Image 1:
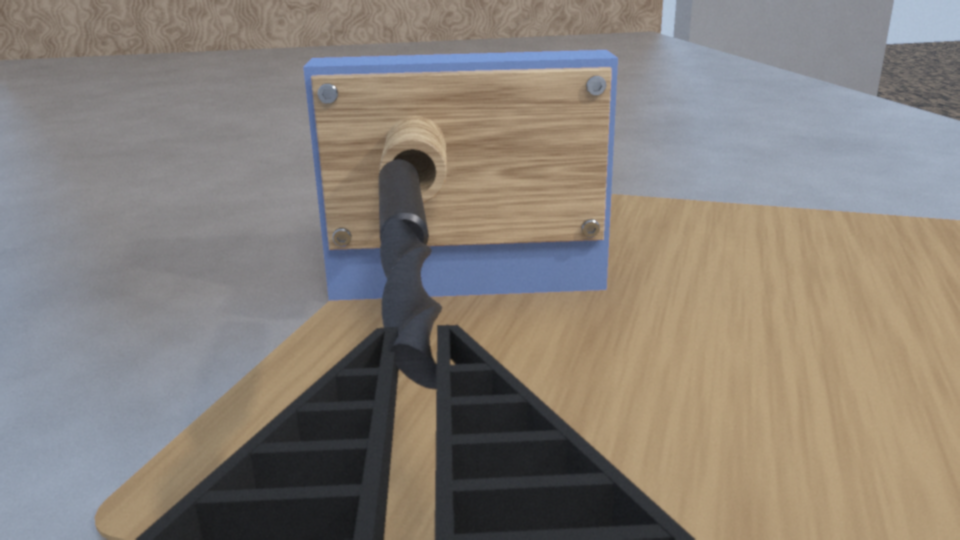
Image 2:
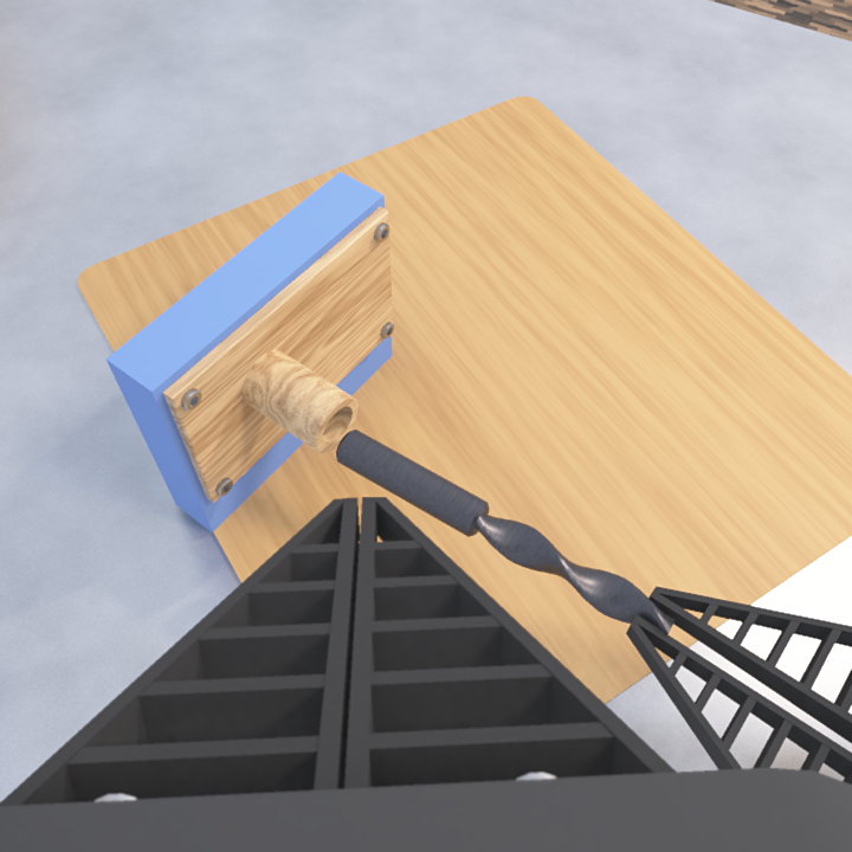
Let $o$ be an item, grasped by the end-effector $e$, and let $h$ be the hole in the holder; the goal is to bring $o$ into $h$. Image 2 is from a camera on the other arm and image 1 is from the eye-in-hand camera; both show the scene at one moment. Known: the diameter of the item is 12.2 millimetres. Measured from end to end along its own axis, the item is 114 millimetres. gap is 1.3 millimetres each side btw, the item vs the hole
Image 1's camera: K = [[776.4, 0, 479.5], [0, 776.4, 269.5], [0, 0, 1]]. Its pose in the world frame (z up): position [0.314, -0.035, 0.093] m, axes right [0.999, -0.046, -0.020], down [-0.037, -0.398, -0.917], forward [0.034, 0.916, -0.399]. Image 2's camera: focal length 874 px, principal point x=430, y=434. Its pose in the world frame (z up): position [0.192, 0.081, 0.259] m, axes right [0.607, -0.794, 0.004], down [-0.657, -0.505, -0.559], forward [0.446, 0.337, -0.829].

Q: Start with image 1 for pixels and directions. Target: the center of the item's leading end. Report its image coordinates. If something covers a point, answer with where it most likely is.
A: x=398, y=177
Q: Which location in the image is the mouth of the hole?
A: x=412, y=172
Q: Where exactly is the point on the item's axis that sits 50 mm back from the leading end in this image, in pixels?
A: x=404, y=236
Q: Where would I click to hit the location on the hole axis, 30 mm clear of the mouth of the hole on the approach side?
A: x=409, y=202
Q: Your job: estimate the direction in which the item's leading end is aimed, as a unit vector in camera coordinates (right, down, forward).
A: [-0.13, -0.40, 0.91]
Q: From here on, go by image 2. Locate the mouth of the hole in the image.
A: x=337, y=425
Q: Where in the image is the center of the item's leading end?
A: x=344, y=444
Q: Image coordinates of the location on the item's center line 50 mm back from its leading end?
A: x=478, y=519
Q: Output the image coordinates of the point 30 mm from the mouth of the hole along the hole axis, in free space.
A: x=410, y=473
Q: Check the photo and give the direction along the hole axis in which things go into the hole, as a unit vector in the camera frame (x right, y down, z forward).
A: [-0.79, -0.51, 0.34]
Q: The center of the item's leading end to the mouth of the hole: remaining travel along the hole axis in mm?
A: 6.7 mm
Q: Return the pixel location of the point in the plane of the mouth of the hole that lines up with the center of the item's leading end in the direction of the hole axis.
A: x=329, y=434
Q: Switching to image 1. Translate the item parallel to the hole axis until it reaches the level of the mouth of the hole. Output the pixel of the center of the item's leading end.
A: x=399, y=171
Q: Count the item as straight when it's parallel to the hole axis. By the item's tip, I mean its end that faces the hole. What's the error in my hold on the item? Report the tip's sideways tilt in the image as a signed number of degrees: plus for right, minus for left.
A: -5°
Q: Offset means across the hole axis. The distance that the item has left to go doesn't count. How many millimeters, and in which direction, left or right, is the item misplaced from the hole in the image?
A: 4.2 mm, left
